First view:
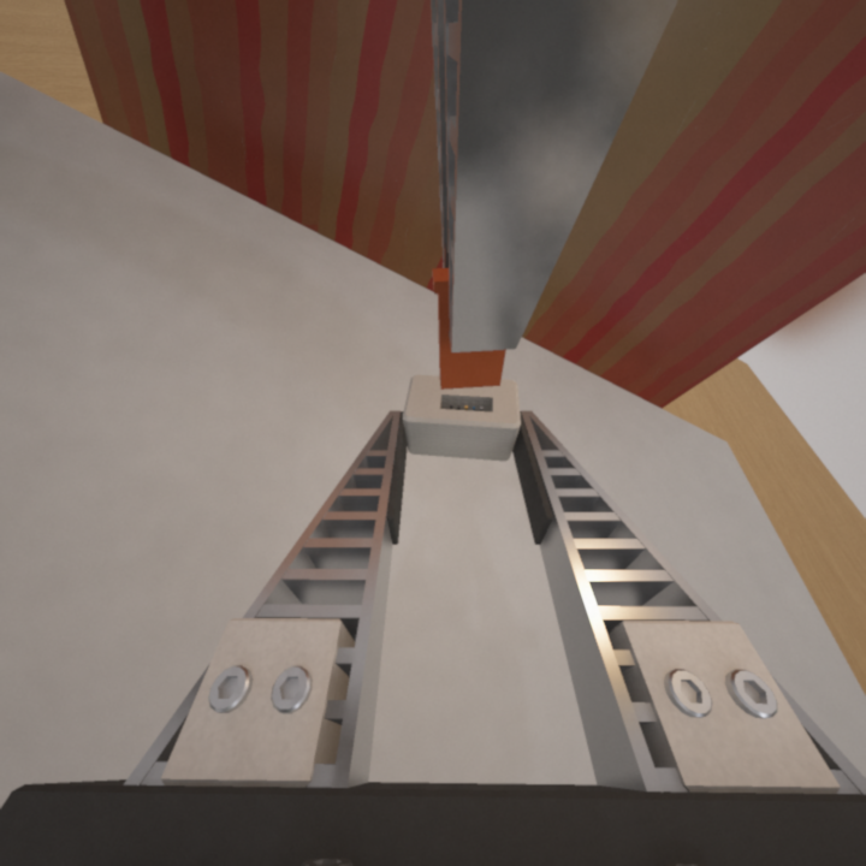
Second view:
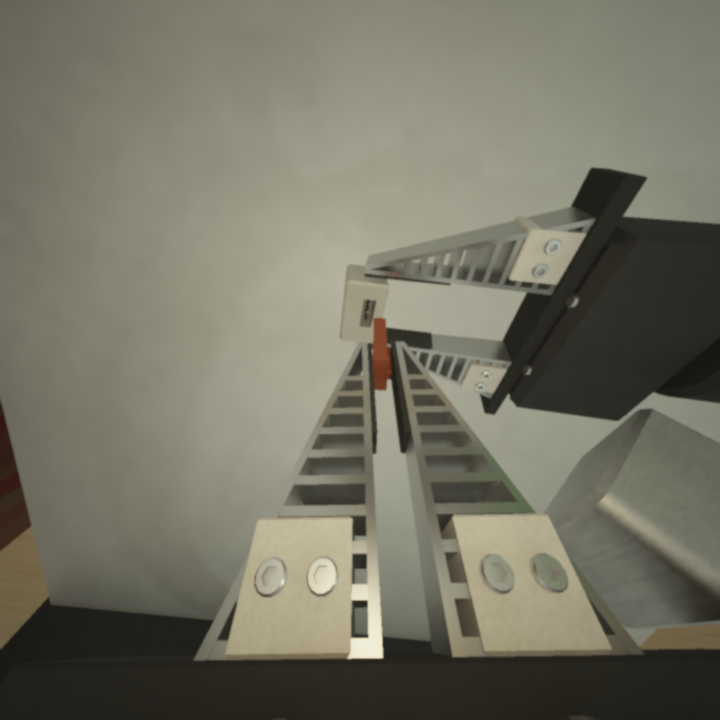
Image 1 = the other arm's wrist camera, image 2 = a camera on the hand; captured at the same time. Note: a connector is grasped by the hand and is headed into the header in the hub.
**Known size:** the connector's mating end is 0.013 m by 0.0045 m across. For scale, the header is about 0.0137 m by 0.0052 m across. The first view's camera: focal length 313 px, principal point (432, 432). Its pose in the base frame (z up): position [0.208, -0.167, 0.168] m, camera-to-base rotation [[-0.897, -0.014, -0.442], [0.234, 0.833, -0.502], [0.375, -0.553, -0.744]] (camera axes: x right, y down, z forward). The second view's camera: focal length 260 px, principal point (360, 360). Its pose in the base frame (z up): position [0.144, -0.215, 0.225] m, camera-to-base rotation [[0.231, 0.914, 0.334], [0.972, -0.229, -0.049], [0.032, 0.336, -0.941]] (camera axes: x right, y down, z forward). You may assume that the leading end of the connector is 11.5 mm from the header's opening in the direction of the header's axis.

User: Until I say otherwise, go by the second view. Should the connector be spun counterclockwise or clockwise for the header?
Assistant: Clockwise
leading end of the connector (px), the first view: (469, 381)
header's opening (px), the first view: (466, 403)
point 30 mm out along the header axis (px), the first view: (476, 292)
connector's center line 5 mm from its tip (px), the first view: (470, 363)
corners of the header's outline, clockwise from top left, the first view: (441, 394), (493, 397), (493, 412), (439, 408)
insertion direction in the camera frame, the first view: [0.03, 0.61, 0.80]
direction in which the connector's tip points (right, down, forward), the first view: [0.04, 0.65, 0.76]
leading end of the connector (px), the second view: (379, 331)
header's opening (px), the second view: (367, 314)
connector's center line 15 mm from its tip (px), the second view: (379, 357)
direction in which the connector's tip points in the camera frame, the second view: [0.04, -0.69, 0.72]
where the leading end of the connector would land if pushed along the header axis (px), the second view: (377, 315)
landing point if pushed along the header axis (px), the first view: (466, 415)

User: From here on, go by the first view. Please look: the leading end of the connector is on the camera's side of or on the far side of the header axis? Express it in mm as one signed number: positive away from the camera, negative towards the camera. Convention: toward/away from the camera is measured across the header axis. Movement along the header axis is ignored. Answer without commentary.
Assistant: -4.2

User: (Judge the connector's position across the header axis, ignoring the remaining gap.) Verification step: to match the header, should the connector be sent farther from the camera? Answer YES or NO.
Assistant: YES
